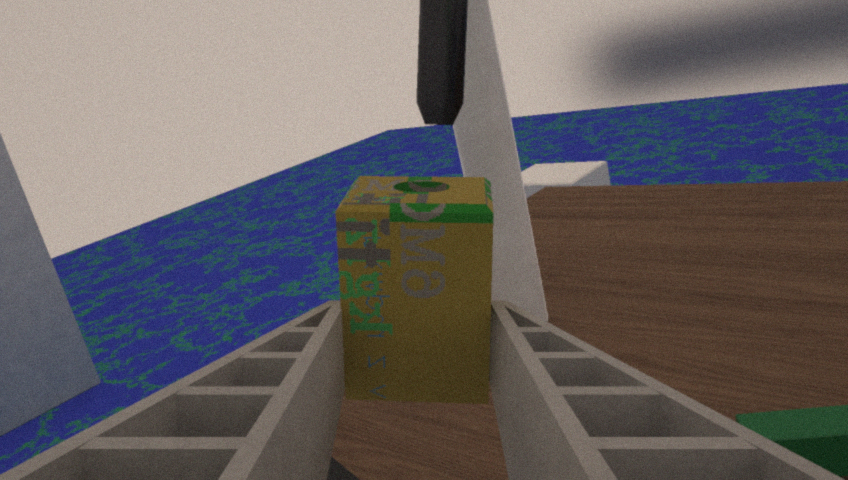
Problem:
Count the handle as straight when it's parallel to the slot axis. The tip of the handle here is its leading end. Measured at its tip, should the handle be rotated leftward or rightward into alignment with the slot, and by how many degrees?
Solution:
Rightward, 2.5°
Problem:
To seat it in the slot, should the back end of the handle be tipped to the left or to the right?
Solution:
left
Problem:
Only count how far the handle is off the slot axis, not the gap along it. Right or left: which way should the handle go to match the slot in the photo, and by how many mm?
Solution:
Left, 3.2 mm
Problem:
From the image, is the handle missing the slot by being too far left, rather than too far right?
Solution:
No
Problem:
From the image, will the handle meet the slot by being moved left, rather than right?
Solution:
Yes
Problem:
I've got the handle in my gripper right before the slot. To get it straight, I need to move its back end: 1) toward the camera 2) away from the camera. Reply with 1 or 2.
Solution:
1
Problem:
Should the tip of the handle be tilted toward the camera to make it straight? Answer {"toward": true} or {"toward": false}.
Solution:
{"toward": false}
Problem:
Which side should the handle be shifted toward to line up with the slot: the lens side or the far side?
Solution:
the lens side
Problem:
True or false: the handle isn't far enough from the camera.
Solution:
False
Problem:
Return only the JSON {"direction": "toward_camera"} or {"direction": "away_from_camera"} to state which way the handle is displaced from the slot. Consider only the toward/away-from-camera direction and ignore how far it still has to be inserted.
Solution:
{"direction": "away_from_camera"}
